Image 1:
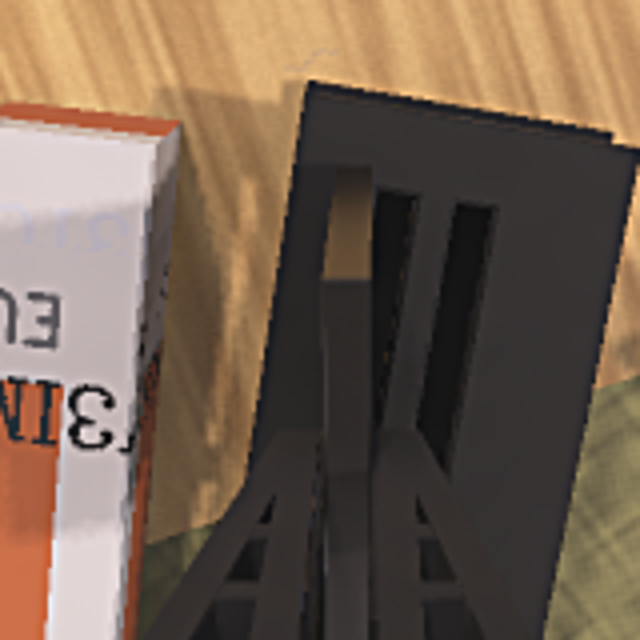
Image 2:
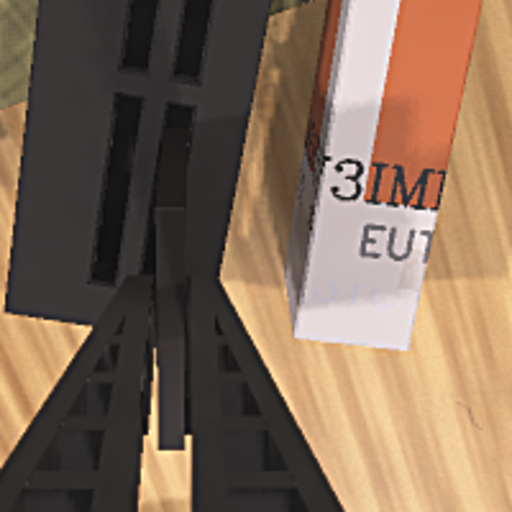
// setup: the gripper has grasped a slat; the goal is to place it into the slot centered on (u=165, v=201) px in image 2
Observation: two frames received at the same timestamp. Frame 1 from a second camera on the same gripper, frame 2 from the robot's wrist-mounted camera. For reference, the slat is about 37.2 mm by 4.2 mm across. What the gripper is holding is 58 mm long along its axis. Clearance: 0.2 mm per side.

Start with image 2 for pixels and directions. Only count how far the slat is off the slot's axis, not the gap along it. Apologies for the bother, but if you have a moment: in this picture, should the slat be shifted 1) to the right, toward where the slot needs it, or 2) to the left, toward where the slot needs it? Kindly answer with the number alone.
2
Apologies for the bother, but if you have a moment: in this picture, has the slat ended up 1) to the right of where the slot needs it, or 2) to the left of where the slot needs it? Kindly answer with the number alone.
1
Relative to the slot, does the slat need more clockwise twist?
Yes.
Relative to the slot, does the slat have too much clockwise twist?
No.
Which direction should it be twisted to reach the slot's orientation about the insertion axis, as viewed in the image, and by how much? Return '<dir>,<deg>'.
clockwise,9
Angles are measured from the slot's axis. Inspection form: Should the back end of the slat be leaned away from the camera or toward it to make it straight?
The back end should be leaned 4° away from the camera.
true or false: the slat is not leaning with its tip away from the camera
false
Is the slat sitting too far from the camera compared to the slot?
Yes
